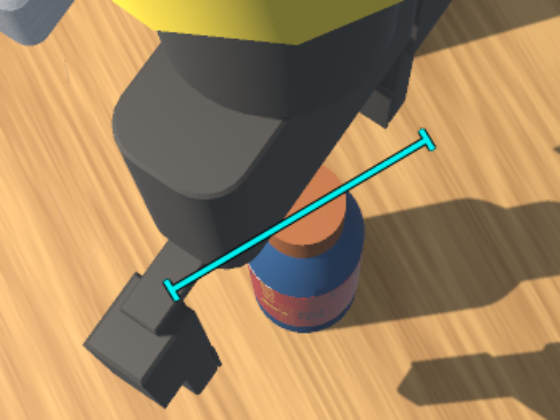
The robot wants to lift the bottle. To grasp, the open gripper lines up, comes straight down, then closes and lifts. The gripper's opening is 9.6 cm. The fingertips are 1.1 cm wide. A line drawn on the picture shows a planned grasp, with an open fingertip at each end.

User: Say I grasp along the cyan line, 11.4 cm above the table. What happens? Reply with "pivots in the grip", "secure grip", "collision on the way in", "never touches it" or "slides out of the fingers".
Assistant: secure grip
